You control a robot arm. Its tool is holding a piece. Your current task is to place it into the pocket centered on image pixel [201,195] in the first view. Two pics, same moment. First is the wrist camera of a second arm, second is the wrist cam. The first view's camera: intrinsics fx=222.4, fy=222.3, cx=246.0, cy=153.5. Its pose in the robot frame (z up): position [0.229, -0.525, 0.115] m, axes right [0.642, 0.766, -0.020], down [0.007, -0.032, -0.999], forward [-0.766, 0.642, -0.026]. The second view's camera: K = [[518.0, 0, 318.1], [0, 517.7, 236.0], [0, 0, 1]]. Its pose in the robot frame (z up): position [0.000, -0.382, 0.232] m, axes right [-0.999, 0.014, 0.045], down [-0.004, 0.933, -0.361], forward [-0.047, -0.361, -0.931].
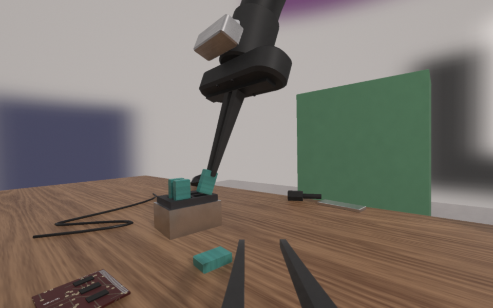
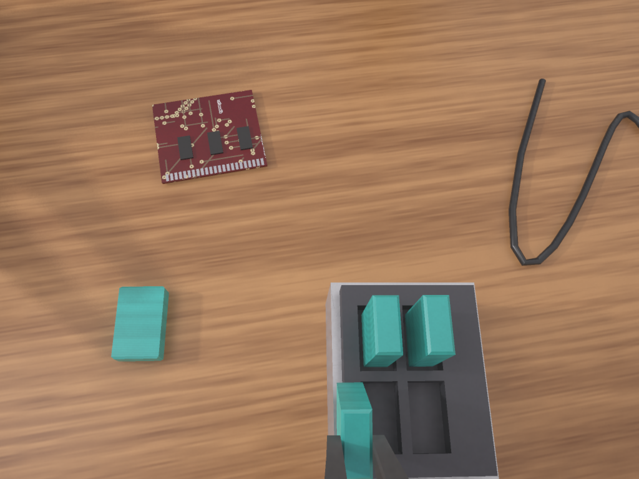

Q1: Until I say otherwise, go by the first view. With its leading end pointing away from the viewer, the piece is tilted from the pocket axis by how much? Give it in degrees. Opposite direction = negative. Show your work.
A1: If it were straight, the piece would be seen about 79° from end-on
It's seen about 87° from end-on
Its rear end leans 87 - 79 = 8° away from the viewer, so its leading end points toward the viewer
So: -8

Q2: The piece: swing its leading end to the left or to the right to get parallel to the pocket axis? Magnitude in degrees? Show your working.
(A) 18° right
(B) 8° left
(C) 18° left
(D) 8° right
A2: Leading end at [203, 193]
20 mm back along its center line: [208, 177]
If it were straight, that would be at [203, 177]
The difference has a component of 5.1 px to the right
At about 0.81 px/mm, that's 5.1 / 0.81 = 6.3 mm
Its rear end leans asin(6.3 / 20) = 18° that way, so its leading end points to the left
So: A

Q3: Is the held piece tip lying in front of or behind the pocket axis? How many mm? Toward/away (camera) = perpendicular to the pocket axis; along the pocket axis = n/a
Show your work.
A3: Leading end at [203, 193], pocket at [201, 195]
Gap along the axis ≈ 3.9 mm
Pushed straight in, it lands at [203, 196]
Its miss has a component of 1.6 px toward the viewer
Scale that way ≈ 0.16 px/mm
Offset = 1.6 / 0.16 = 10.0 mm
So: In front, 10.0 mm

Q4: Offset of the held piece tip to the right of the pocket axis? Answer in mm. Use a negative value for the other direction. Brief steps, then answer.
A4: Leading end at [203, 193], pocket at [201, 195]
Gap along the axis ≈ 3.9 mm
Pushed straight in, it lands at [203, 196]
Its miss has a component of 2.7 px to the right
Scale that way ≈ 0.8 px/mm
Offset = 2.7 / 0.8 = 3.4 mm
So: 3.4
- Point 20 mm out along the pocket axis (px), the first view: [200, 179]
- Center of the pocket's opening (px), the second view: [381, 417]
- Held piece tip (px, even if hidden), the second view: [349, 410]
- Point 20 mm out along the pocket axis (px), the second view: [392, 414]
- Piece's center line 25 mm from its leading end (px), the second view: [355, 439]
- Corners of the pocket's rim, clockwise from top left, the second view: [360, 381], [397, 381], [402, 454], [363, 454]
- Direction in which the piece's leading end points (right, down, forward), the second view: [-0.01, 0.03, 1.00]
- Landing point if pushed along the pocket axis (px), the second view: [348, 411]
